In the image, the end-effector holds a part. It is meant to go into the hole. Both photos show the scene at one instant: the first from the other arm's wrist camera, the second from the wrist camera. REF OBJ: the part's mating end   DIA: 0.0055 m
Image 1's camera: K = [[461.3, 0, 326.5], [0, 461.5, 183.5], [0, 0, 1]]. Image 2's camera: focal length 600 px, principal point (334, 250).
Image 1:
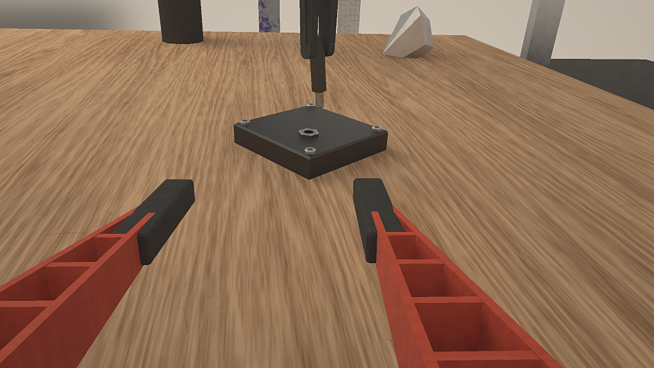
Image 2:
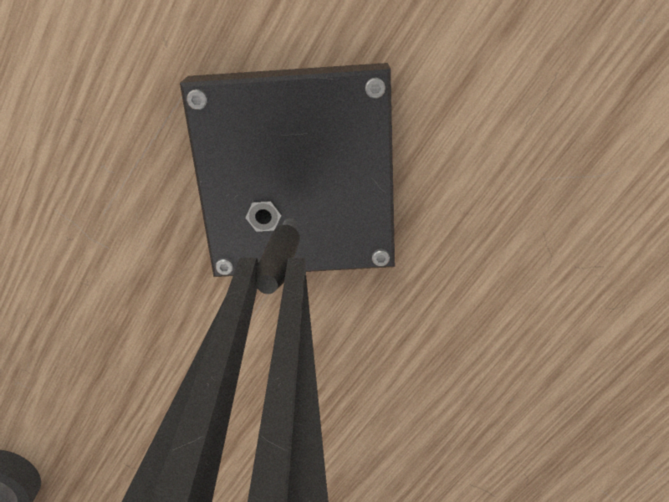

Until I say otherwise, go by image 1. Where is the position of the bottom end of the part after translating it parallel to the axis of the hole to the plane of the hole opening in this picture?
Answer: (319, 127)
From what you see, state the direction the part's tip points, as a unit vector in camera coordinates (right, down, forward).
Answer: [0.04, 0.87, 0.49]
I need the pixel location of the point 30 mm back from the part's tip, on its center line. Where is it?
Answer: (317, 59)
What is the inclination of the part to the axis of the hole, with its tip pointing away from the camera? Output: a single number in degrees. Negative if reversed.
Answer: +2
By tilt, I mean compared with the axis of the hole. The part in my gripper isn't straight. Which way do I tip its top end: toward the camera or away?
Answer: Away from the camera.
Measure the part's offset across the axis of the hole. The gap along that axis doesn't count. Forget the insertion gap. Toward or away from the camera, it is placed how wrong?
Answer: Too far away from the camera
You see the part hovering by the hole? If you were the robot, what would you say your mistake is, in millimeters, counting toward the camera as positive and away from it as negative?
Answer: -9.3 mm
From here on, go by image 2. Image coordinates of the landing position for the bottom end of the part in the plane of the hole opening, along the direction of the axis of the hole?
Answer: (293, 209)
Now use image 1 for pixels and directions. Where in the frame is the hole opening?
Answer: (308, 132)
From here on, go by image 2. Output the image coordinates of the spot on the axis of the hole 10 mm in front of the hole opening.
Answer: (260, 227)
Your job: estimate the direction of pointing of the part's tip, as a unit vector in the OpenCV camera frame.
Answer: [0.09, -0.42, 0.90]
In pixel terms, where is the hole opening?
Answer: (263, 216)
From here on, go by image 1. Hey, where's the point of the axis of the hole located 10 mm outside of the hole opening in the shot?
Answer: (309, 116)
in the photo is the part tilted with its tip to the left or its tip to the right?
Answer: right
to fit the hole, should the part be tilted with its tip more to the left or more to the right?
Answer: left
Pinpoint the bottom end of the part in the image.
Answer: (320, 107)
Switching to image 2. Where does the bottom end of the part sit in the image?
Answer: (291, 224)
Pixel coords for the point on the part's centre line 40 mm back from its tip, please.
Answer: (269, 278)
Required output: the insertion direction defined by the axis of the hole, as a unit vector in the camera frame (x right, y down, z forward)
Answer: [0.00, -0.44, 0.90]
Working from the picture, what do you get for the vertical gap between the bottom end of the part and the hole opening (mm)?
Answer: 13.5 mm
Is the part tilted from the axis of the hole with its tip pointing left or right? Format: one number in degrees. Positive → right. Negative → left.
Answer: +5
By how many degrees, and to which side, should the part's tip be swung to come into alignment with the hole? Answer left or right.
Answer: 5 degrees, left
